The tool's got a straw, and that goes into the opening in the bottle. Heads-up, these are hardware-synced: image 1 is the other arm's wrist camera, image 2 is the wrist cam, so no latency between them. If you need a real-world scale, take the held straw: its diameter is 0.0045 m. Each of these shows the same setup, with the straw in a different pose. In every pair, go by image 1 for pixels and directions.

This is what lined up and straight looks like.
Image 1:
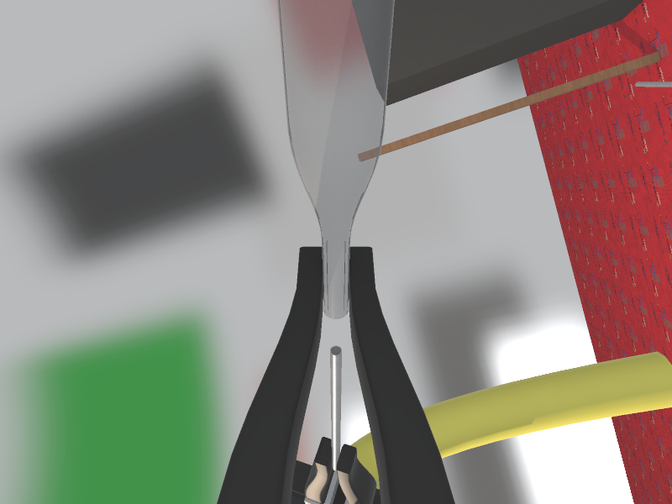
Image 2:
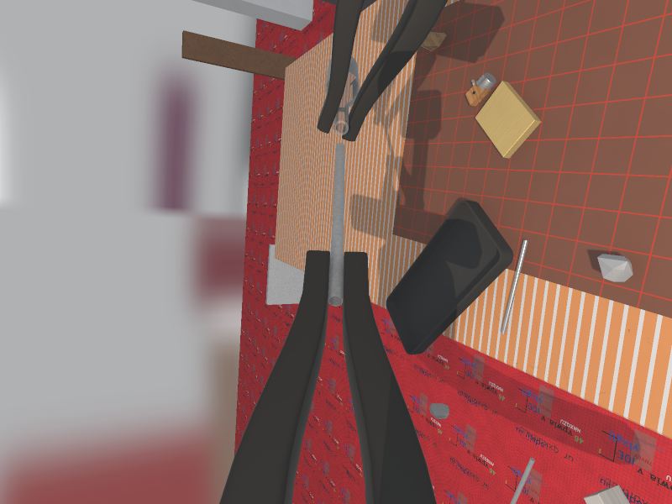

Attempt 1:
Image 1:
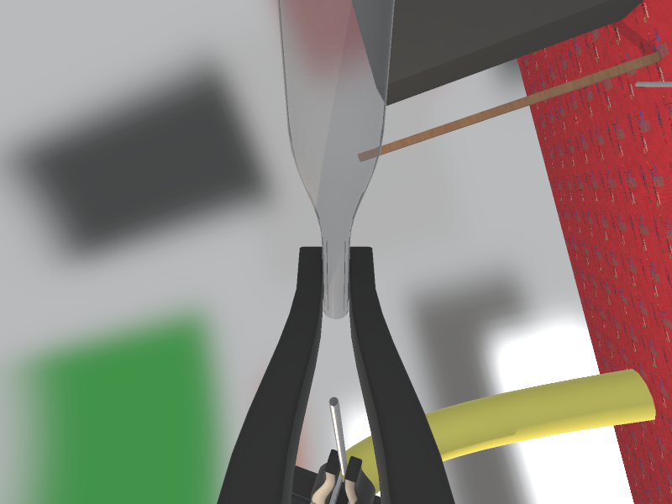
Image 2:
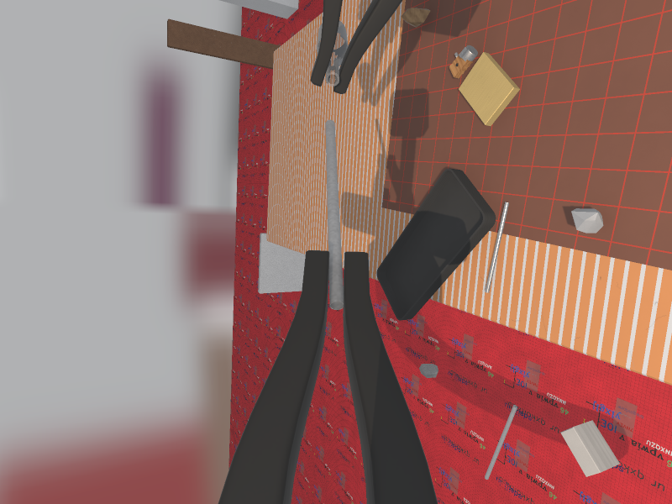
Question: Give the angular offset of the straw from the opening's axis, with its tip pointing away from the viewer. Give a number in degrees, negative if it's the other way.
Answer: -5.9

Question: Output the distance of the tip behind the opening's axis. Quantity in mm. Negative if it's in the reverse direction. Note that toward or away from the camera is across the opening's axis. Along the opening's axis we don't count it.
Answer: +1.1

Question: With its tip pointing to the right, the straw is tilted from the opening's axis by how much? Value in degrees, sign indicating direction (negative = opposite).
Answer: -3.5

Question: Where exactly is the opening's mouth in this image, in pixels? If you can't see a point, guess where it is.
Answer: (336, 309)

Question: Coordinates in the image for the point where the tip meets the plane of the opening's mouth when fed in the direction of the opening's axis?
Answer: (333, 307)

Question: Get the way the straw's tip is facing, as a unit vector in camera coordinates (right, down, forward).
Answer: [-0.06, -0.68, -0.74]
